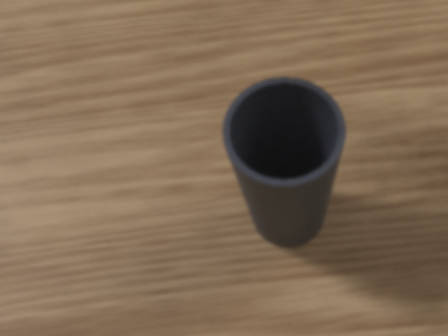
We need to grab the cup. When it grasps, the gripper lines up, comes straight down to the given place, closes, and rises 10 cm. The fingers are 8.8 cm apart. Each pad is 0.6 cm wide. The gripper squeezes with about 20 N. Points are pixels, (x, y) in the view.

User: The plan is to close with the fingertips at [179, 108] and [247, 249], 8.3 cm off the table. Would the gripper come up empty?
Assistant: Yes
